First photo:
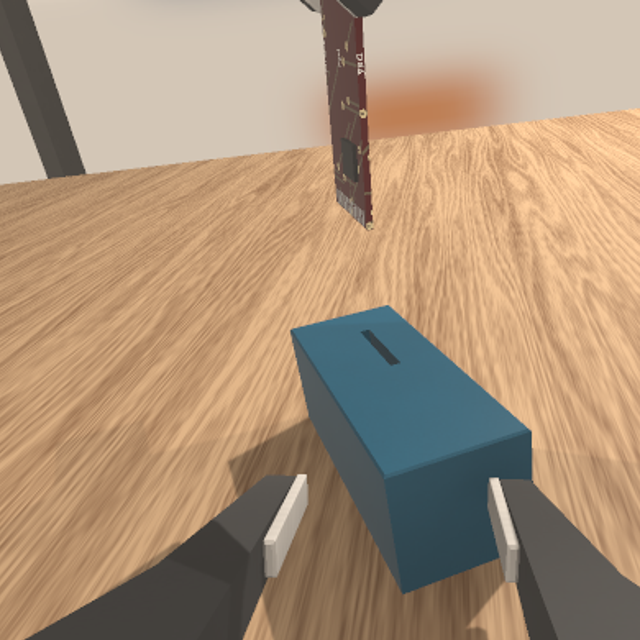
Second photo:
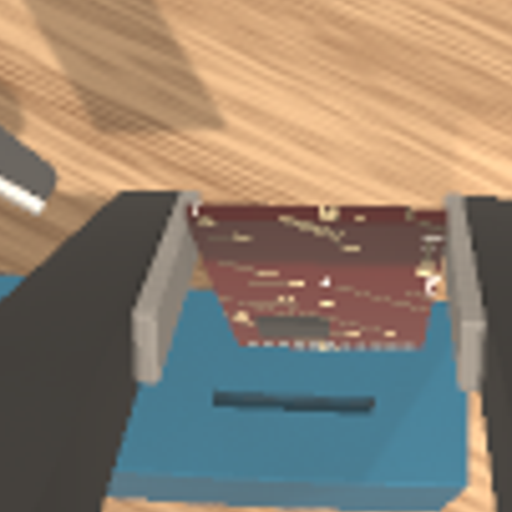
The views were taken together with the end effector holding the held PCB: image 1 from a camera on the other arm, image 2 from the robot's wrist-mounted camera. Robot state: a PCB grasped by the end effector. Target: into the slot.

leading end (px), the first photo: x=353, y=215
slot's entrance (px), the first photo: x=379, y=346
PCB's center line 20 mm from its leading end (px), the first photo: x=347, y=126
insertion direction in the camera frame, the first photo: [0.12, 0.87, 0.48]
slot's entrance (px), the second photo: x=293, y=402
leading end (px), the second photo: x=330, y=343
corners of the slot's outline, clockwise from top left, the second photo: x=213, y=389, x=374, y=397, x=373, y=414, x=212, y=406
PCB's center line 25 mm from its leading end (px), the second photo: x=325, y=295
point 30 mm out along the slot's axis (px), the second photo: x=306, y=353
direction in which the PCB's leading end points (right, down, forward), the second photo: [0.02, 0.44, 0.90]
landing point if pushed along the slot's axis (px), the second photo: x=312, y=400
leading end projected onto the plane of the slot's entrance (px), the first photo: x=373, y=342
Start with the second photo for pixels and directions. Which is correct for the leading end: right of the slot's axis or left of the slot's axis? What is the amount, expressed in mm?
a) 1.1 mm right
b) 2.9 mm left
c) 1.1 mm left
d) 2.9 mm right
d
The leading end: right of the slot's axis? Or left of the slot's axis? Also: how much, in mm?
2.9 mm right
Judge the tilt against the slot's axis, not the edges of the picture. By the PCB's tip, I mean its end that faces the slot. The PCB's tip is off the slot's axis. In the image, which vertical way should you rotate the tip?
Down
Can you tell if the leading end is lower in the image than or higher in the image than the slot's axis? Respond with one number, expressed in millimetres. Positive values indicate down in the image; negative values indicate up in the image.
-0.5
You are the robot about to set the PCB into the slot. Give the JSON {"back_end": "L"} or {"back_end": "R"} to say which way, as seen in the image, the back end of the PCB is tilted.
{"back_end": "L"}
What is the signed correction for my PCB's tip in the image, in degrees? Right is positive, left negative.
-6.0°
